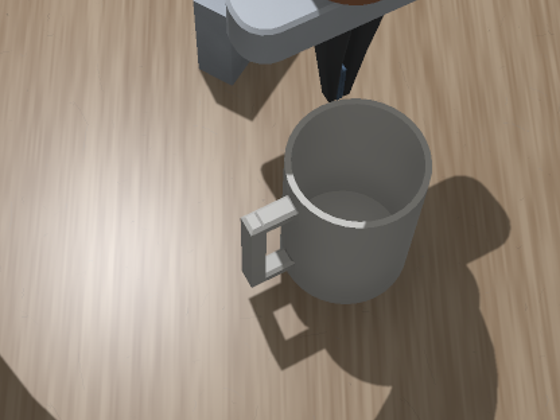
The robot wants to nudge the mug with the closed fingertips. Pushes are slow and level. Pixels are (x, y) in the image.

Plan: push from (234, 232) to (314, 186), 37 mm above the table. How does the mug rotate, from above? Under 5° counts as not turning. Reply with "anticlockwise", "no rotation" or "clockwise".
clockwise

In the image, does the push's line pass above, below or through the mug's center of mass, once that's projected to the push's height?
Above it

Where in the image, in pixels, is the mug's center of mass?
(339, 216)

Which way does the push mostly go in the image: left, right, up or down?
right
